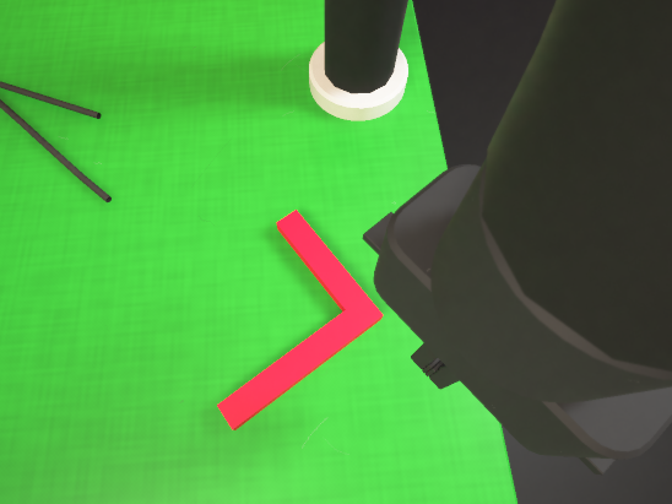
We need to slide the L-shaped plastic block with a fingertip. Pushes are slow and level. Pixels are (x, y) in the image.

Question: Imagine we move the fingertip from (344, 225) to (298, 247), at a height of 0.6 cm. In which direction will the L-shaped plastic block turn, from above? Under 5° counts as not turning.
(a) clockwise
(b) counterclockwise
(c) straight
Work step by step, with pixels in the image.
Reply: In the image, it goes mostly left.
The center of mass is at (310, 317).
The push's line passes above the center of mass.
Pushing left, above the center of mass, turns it counterclockwise.
Answer: b
